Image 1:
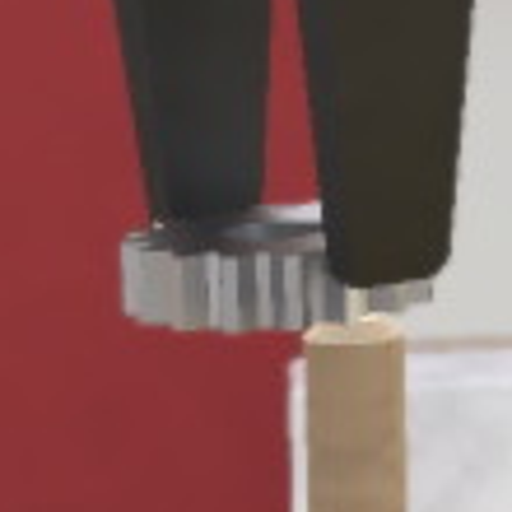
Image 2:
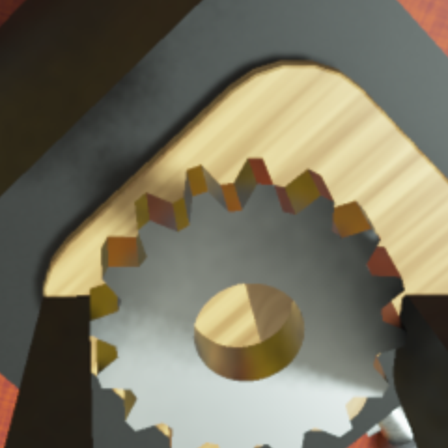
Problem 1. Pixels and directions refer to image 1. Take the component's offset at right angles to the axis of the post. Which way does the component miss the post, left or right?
left
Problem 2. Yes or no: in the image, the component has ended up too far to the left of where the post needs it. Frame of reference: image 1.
Yes
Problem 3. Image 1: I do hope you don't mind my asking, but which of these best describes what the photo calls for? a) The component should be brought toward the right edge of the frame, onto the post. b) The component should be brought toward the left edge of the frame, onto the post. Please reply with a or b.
a
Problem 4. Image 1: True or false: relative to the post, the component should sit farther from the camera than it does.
True
